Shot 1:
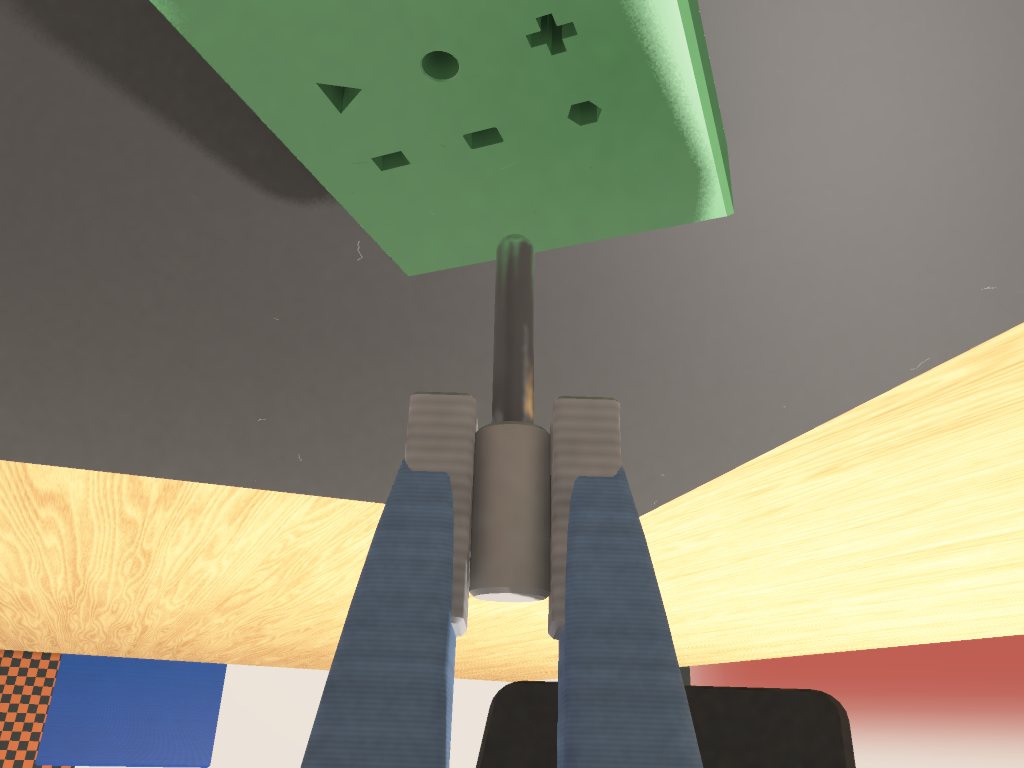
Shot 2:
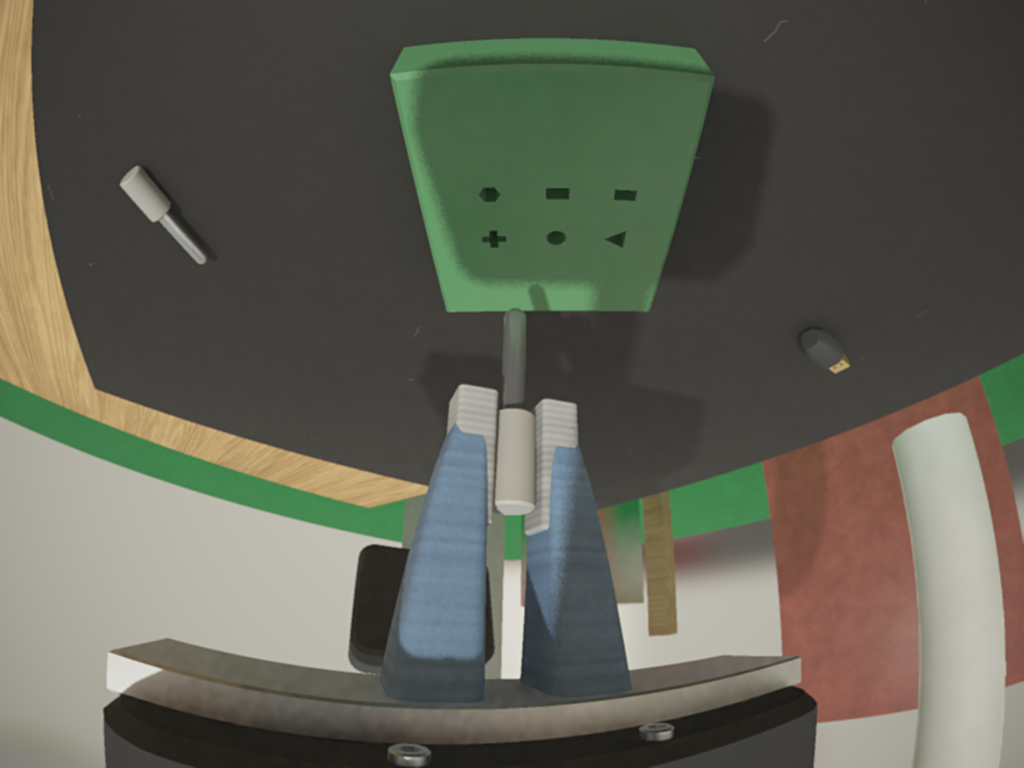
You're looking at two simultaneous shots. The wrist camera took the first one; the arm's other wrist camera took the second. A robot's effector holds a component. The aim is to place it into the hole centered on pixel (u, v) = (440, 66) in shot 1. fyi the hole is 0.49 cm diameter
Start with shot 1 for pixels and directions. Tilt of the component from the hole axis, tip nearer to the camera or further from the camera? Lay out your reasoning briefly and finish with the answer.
If it were straight, the component would be seen about 56° from end-on
It's seen about 57° from end-on
Its rear end leans 57 - 56 = 1° further from the camera, so its tip points nearer to the camera
So: Nearer
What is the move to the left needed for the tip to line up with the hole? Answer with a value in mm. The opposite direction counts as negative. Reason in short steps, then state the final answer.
Tip at (515, 237), hole at (440, 66)
Gap along the axis ≈ 25.7 mm
Pushed straight in, it lands at (520, 73)
Its miss has a component of 80.8 px to the right
Scale that way ≈ 7.64 px/mm
Offset = 80.8 / 7.64 = 10.6 mm
So: 10.6
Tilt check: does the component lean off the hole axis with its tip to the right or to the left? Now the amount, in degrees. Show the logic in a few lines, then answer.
Tip at (515, 237)
30 mm back along its center line: (511, 484)
If it were straight, that would be at (507, 481)
The difference has a component of 5.2 px to the right
At about 9.66 px/mm, that's 5.2 / 9.66 = 0.5 mm
Its rear end leans asin(0.5 / 30) = 1° that way, so its tip points to the left
So: 1 degree left
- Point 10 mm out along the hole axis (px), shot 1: (435, 126)
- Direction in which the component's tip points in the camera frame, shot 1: [0.01, -0.92, 0.38]
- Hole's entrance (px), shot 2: (556, 238)
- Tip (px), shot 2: (515, 310)
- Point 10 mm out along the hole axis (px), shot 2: (557, 268)
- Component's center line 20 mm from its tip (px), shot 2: (513, 395)
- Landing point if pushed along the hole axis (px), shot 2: (516, 225)
